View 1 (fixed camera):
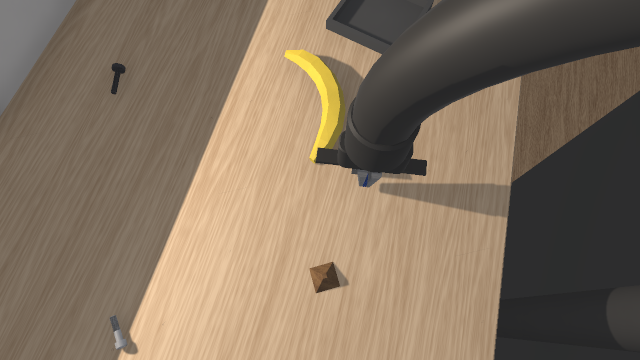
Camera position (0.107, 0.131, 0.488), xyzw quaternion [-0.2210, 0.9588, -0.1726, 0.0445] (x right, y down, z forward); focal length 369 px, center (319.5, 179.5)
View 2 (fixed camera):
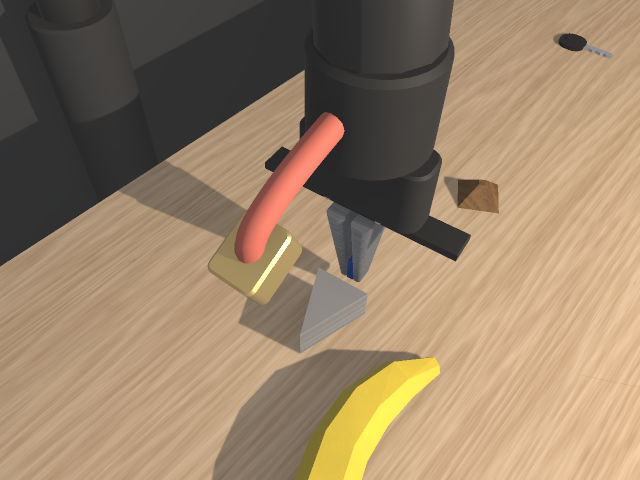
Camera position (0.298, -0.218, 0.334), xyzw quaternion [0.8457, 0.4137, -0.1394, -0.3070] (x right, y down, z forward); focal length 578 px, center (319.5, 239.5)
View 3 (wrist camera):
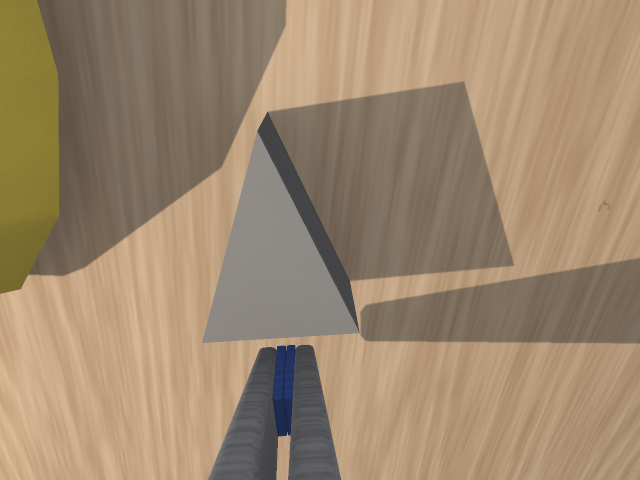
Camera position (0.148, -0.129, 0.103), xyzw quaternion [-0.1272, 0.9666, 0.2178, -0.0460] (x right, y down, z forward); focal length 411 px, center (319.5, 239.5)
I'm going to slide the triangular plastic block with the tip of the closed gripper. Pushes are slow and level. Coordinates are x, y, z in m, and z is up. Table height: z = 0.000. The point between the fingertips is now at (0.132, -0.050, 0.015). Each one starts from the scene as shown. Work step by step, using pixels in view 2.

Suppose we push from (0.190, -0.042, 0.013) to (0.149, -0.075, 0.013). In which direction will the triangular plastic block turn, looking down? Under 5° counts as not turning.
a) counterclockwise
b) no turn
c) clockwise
Center of mass: (328, 307)
Path: (421, 324) to (341, 309)
The line of the push goes through the center of mass.
The fingertip meets that side 42° from head-on, so it slides along it, and the force ends up right of the center of mass.
That turns it counterclockwise.
Answer: a

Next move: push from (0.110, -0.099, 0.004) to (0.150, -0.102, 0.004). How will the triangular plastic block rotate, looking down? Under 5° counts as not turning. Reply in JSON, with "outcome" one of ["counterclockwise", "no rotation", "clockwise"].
Center of mass: (328, 307)
Path: (278, 295) to (310, 338)
Looking along the push, its line passes 0.020 m right of the center of mass.
Pushing on the right turns it counterclockwise.
Answer: {"outcome": "counterclockwise"}
